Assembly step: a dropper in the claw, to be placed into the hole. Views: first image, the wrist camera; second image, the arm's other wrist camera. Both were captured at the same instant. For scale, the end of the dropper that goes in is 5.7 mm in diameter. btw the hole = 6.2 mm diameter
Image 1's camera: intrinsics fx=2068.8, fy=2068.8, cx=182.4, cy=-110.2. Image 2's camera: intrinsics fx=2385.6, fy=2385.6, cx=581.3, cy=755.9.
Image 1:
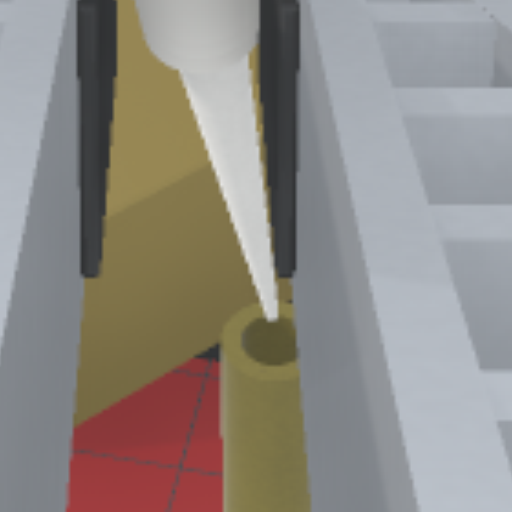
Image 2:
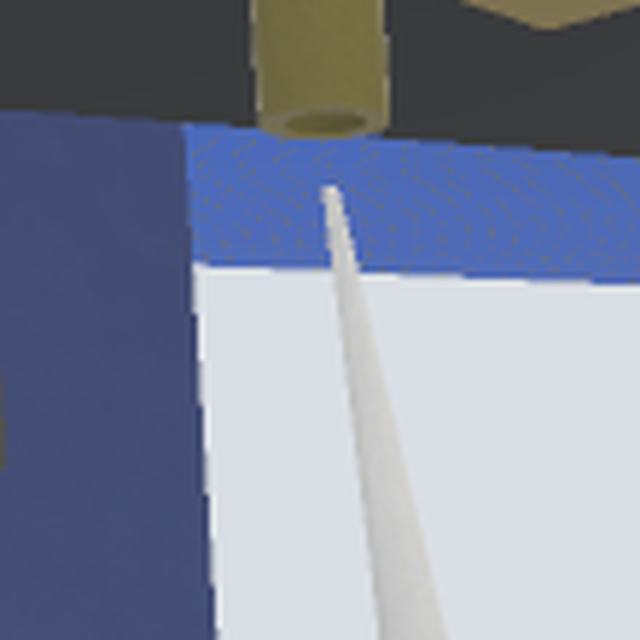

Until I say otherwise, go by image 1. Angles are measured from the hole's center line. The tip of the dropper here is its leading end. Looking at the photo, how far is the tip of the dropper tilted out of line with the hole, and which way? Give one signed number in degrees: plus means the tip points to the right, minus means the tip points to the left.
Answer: 7°

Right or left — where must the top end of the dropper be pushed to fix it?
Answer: It must be pushed to the right.

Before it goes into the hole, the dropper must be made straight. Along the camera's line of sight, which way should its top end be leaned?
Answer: Away from the camera

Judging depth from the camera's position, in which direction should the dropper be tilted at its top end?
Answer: Away from the camera's position

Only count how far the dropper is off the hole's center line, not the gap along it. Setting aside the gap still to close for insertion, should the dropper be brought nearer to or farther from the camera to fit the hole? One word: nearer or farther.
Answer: farther

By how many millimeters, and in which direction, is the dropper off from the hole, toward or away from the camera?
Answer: 1.9 mm toward the camera
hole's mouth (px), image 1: [273, 340]
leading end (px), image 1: [272, 315]
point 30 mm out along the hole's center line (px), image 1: [276, 94]
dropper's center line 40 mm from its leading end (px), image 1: [215, 69]
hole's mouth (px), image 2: [324, 123]
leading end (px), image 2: [330, 188]
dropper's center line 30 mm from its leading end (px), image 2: [399, 563]
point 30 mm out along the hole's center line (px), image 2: [350, 523]
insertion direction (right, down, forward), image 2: [-0.06, -1.00, -0.01]
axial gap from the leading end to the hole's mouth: 5.3 mm
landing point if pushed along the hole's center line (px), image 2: [325, 117]
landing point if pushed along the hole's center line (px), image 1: [272, 355]

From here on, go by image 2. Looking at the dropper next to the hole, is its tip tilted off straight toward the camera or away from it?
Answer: Its tip is tilted off away from the camera.
